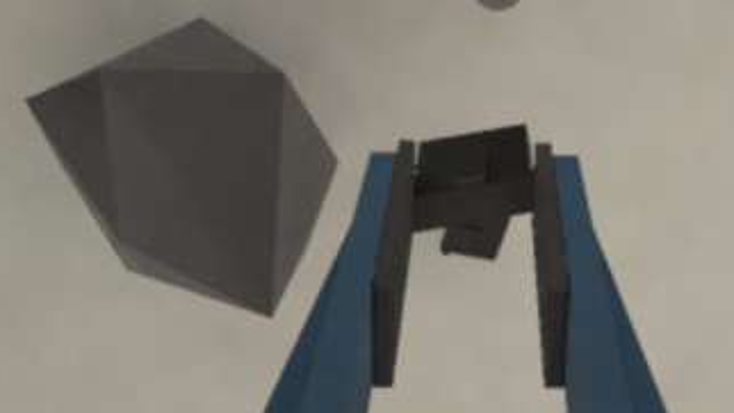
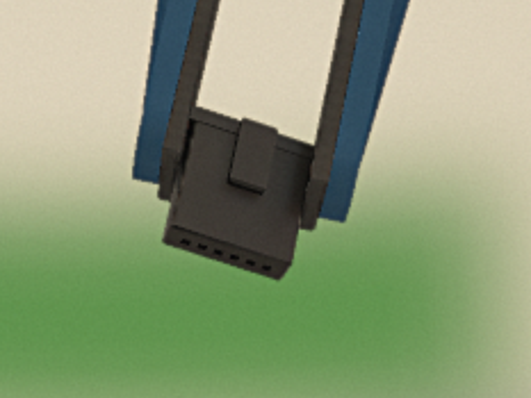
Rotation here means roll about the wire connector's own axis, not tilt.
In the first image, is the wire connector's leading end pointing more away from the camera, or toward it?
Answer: away

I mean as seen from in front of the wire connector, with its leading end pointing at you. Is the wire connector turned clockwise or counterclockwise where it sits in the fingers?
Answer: clockwise

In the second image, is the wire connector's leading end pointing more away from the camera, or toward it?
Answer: toward

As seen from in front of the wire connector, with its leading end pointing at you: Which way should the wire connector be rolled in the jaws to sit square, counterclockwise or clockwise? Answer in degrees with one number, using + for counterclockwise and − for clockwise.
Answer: 12

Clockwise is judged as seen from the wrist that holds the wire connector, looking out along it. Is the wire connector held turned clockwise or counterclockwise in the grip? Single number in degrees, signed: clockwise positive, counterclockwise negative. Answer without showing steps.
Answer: -12

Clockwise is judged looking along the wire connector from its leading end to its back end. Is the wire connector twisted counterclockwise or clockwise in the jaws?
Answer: clockwise
